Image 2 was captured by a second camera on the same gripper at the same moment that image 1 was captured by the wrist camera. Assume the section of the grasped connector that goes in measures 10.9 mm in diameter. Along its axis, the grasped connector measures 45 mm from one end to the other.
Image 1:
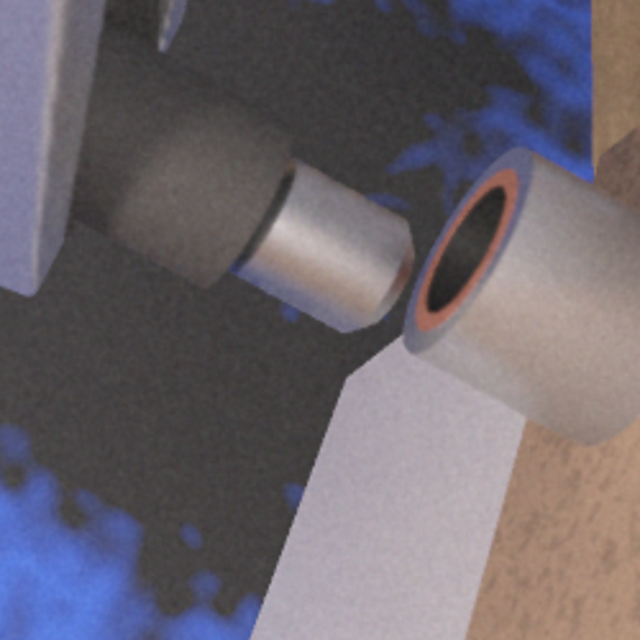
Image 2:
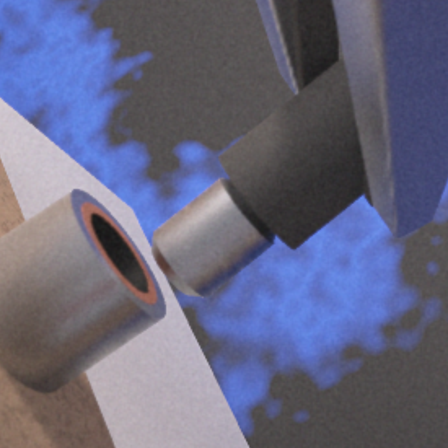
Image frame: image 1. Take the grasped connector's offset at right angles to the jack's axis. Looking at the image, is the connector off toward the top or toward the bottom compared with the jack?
It's off toward the bottom of the image.
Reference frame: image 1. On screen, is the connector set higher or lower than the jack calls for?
lower
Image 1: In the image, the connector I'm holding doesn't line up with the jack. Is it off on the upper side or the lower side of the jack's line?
lower
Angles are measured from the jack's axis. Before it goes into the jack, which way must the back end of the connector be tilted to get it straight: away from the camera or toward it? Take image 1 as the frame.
The back end must be tilted 5° away from the camera.
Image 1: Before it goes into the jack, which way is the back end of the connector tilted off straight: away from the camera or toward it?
The back end is tilted 5° toward the camera.
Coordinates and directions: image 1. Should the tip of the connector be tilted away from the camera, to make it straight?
No
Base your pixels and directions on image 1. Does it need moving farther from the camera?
No.
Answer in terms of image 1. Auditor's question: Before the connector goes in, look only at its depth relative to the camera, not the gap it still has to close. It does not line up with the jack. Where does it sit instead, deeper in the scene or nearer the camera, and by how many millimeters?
Deeper in the scene, 8 mm
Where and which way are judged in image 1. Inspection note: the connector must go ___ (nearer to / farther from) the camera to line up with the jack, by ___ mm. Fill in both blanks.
Nearer to, 8 mm
